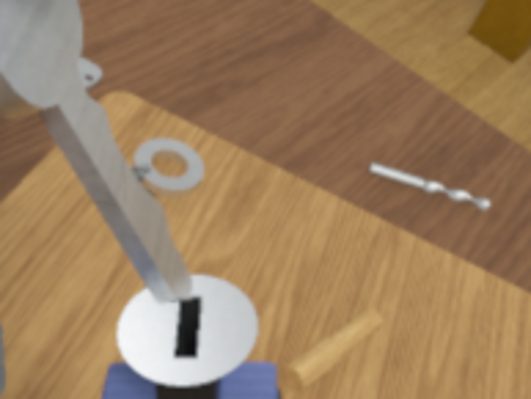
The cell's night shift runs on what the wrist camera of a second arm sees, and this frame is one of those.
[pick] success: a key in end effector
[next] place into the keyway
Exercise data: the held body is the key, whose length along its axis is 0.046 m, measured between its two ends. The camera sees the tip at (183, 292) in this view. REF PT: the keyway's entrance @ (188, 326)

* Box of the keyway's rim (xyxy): [172, 295, 203, 359]
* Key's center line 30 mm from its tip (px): (40, 52)
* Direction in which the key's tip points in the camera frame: [0.34, 0.78, 0.52]
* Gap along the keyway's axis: 0.08 cm
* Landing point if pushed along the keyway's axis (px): (183, 297)
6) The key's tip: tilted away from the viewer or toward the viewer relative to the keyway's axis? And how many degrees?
Toward, 3°
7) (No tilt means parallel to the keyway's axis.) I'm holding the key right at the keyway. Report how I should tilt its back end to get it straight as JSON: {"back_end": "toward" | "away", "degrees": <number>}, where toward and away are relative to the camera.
{"back_end": "toward", "degrees": 3}
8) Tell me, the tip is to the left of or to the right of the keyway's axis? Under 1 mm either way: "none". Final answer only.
none
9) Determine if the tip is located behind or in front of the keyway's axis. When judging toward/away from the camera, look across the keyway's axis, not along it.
Behind
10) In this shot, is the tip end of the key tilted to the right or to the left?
It's tilted to the right.
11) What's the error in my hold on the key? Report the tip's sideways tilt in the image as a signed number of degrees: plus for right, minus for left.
20°
